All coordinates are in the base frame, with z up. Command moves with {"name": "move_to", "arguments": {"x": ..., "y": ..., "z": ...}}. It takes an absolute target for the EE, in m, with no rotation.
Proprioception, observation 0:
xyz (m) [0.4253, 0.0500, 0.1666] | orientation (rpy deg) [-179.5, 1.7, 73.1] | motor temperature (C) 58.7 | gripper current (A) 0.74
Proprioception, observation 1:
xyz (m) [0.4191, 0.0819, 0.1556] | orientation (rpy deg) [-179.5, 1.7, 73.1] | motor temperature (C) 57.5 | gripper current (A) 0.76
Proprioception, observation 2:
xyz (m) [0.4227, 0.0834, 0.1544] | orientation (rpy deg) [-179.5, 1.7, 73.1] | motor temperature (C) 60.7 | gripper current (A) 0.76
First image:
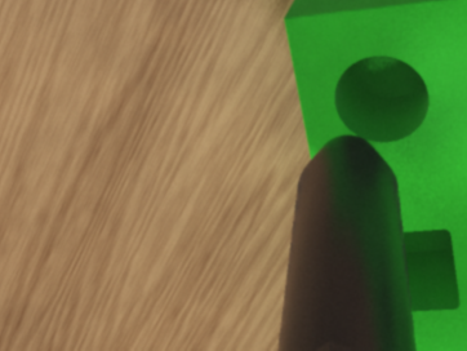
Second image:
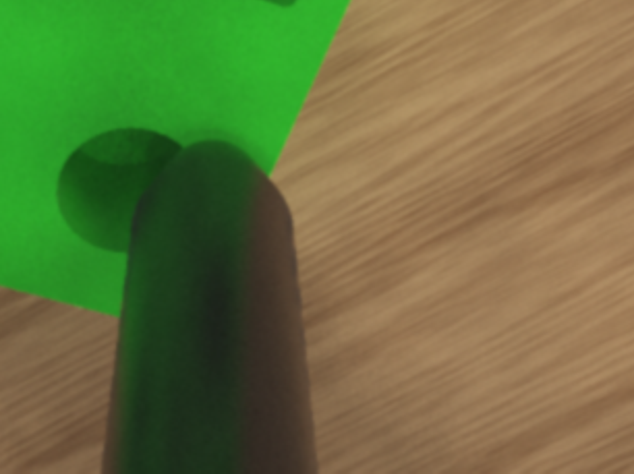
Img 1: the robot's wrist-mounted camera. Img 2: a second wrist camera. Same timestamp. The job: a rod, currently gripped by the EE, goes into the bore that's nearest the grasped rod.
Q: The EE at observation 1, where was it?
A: [0.4191, 0.0819, 0.1556]

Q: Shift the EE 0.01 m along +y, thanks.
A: {"name": "move_to", "arguments": {"x": 0.4227, "y": 0.0934, "z": 0.1544}}
